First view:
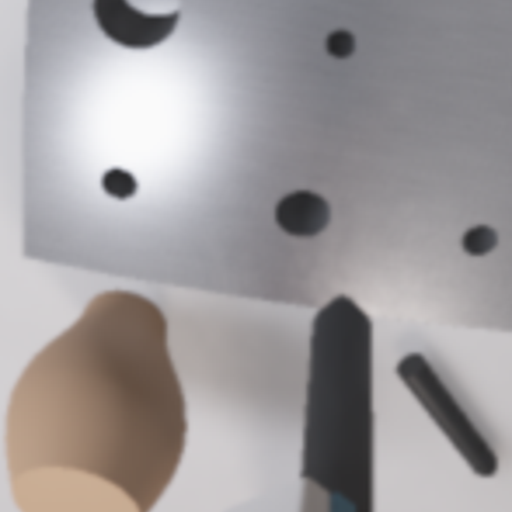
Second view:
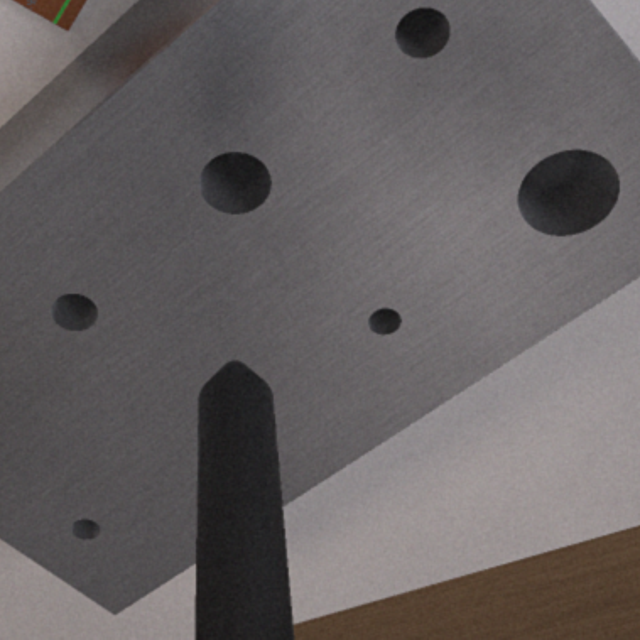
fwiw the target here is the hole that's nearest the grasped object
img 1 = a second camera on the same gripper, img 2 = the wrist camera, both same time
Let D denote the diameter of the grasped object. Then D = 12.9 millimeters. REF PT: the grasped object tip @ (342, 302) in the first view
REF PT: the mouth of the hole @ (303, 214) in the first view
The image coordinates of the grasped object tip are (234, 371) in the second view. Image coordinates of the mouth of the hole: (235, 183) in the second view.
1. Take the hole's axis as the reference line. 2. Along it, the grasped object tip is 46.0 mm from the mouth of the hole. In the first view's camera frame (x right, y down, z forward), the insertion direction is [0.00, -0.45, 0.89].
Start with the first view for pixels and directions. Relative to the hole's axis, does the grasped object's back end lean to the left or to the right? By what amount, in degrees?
3 degrees left
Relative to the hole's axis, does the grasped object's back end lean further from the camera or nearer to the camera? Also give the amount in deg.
0 degrees
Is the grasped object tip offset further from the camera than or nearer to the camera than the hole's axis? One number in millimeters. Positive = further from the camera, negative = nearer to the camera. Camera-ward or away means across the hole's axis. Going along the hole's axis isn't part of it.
-6.7
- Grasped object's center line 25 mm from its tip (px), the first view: (340, 383)
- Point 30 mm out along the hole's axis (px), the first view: (301, 282)
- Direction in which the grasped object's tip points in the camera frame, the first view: [0.04, -0.45, 0.89]
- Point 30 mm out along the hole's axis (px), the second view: (235, 265)
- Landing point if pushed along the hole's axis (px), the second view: (235, 228)
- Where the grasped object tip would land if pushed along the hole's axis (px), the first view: (337, 193)
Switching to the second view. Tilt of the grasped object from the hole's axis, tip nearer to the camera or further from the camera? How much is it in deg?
2 degrees further
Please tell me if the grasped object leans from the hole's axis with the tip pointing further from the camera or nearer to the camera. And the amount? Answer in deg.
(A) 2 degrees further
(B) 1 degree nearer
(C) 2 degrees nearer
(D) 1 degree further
A
